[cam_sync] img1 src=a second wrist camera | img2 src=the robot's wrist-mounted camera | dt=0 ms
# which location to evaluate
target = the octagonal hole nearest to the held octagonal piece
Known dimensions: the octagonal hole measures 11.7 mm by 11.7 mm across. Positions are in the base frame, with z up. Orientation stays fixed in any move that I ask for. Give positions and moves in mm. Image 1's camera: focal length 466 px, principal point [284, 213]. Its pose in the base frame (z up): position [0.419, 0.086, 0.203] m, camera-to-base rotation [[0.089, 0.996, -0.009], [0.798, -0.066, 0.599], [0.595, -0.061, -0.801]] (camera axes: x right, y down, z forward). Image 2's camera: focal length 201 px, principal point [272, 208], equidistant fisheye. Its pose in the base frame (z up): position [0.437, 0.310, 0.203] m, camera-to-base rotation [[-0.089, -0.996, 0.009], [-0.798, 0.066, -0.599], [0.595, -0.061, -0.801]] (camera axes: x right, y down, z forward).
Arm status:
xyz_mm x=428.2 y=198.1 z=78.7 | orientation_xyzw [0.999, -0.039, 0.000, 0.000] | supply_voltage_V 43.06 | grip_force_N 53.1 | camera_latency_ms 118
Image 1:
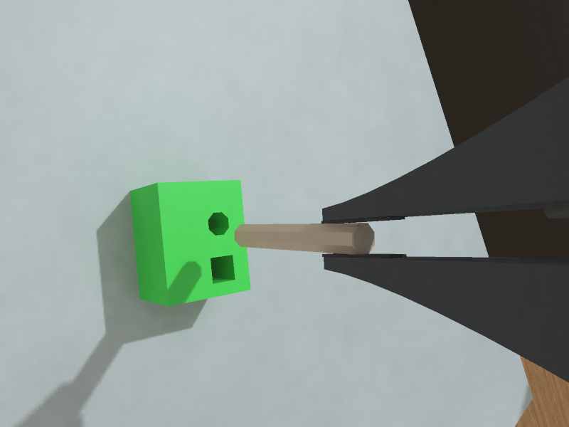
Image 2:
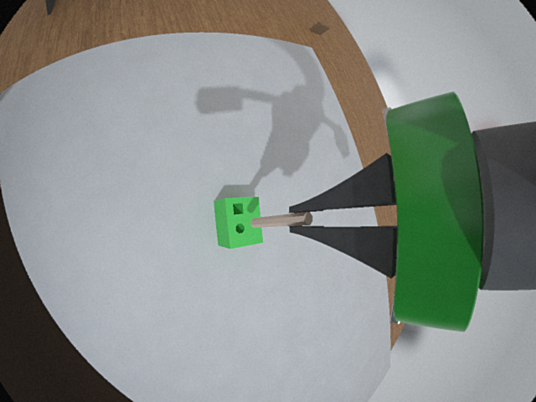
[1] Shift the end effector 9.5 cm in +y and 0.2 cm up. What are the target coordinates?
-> x=428.2 y=293.1 z=80.7
